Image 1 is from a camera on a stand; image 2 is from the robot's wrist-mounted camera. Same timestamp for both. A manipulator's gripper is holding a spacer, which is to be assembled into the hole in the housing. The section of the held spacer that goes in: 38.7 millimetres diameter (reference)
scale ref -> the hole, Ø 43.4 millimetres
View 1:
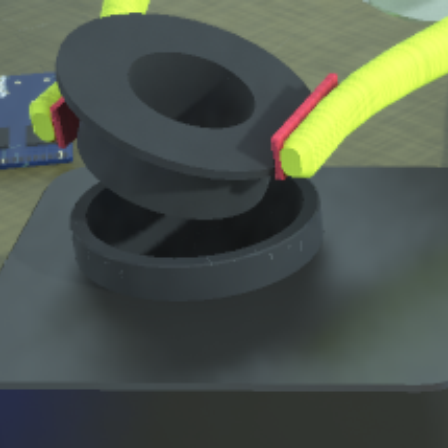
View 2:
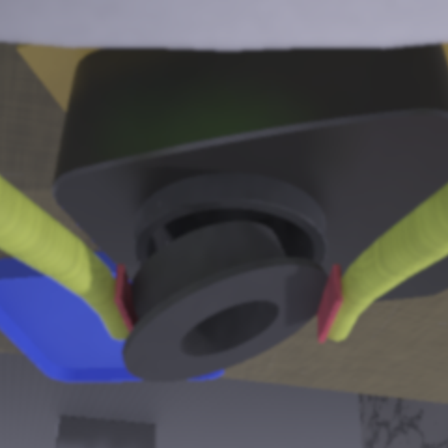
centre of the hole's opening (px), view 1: (195, 206)
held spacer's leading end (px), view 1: (173, 159)
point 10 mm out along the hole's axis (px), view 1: (189, 161)
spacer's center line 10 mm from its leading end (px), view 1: (184, 118)
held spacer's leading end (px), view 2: (204, 270)
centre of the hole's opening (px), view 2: (230, 255)
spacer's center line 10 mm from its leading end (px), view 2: (219, 304)
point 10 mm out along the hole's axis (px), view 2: (230, 289)
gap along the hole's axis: 7.3 mm
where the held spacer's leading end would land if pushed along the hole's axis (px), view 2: (205, 245)
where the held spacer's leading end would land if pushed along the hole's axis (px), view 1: (178, 191)
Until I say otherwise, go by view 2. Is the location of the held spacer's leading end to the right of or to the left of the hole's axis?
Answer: left
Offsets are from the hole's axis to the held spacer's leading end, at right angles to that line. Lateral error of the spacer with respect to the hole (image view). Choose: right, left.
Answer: Left
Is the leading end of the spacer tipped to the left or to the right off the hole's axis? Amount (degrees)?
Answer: 22° left
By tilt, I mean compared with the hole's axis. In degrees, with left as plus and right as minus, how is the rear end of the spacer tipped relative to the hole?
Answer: -22°
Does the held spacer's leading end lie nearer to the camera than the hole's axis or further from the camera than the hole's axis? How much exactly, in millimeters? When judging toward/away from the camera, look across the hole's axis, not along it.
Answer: 4.8 mm nearer
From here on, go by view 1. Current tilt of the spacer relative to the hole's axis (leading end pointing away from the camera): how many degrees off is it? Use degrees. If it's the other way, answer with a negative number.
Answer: 11
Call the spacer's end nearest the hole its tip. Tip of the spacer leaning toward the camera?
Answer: No
